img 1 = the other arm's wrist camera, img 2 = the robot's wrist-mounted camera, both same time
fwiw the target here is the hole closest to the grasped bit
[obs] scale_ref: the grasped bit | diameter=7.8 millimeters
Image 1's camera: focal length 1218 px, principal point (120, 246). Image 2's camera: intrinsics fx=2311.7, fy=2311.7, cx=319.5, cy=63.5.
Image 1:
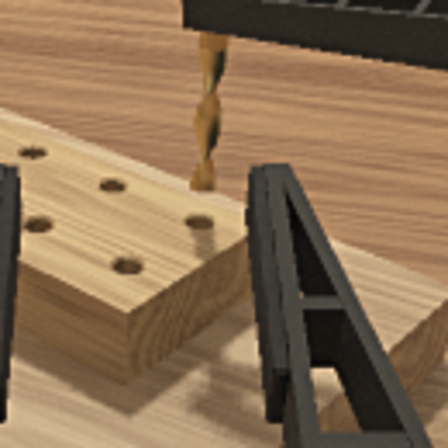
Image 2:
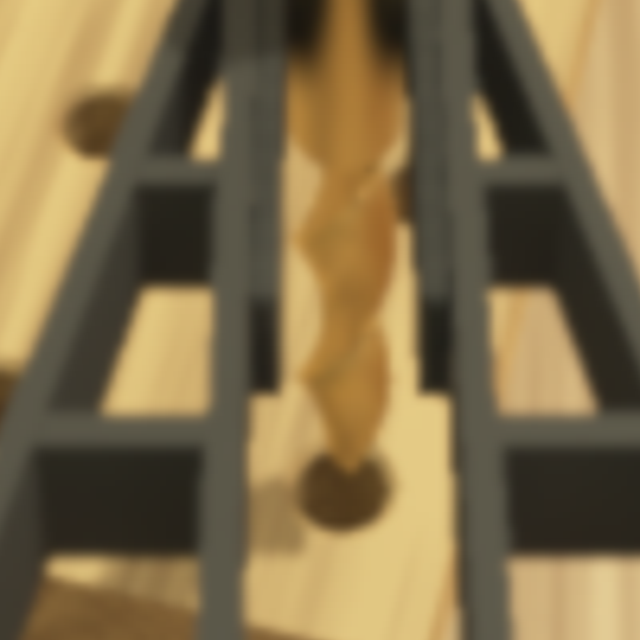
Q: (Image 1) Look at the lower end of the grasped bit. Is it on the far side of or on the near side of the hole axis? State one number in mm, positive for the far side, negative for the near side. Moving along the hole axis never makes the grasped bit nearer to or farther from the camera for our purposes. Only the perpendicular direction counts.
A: 0.1

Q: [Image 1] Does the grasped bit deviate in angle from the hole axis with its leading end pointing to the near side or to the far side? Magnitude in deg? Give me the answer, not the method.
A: 0 degrees
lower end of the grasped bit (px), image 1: (202, 189)
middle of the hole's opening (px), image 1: (200, 221)
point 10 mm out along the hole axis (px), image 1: (202, 189)
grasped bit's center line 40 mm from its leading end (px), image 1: (213, 51)
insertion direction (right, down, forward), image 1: [-0.03, 0.86, 0.50]
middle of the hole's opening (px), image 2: (341, 486)
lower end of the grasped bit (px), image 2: (343, 428)
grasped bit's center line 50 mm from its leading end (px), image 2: (345, 49)
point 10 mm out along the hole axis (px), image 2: (341, 428)
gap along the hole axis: 9.7 mm
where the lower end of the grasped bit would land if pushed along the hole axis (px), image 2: (342, 484)
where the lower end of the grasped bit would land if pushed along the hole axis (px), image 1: (200, 221)

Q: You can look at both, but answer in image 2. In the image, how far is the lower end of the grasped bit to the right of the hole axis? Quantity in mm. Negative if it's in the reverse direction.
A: 0.1
